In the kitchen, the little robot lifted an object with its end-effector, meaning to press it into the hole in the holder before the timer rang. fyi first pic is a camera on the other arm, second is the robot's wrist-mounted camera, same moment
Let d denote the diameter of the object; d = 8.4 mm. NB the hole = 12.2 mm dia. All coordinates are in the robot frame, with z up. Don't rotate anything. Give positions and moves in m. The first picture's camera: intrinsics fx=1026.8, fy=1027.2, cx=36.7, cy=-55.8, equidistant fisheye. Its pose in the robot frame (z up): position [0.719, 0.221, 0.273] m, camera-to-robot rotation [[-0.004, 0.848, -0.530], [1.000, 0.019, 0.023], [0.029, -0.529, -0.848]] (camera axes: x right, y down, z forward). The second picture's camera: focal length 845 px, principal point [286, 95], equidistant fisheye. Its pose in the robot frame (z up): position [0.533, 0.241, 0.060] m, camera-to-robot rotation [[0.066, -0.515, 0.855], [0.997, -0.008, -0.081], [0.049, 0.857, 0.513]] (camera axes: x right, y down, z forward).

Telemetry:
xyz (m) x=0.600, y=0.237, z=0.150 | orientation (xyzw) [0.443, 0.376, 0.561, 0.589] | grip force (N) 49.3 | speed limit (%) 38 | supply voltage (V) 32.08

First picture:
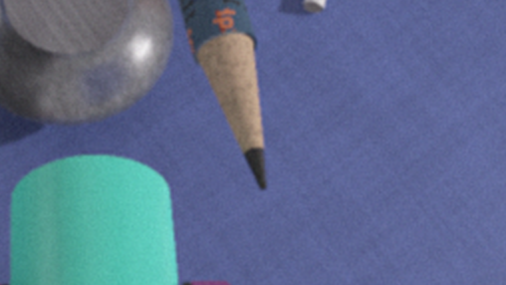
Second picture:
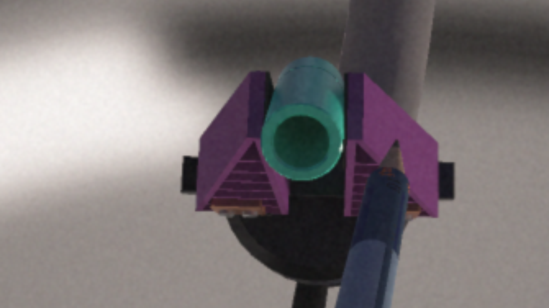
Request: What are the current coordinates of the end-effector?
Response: x=0.600, y=0.237, z=0.150
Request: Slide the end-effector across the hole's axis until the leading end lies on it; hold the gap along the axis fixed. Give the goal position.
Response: x=0.600, y=0.217, z=0.151
